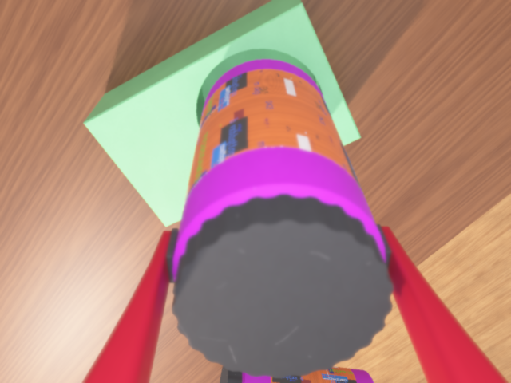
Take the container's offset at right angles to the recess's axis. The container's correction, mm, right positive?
-1.8 mm
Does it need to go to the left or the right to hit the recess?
left
